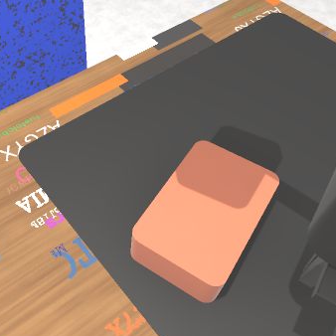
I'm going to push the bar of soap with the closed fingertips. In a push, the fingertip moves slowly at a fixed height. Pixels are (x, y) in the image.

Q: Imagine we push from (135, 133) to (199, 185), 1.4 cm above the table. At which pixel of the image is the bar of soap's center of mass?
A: (204, 215)

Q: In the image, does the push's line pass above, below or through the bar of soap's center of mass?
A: Above it

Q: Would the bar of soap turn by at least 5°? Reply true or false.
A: true
